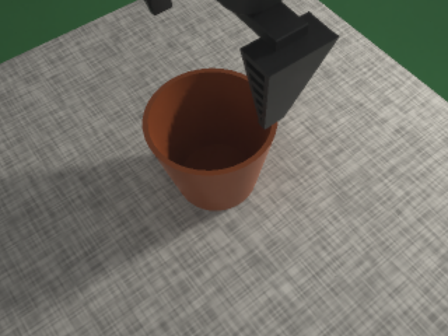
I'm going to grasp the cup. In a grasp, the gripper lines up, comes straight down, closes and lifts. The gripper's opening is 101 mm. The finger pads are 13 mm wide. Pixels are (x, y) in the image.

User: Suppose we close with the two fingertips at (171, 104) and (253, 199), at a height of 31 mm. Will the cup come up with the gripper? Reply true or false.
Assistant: true
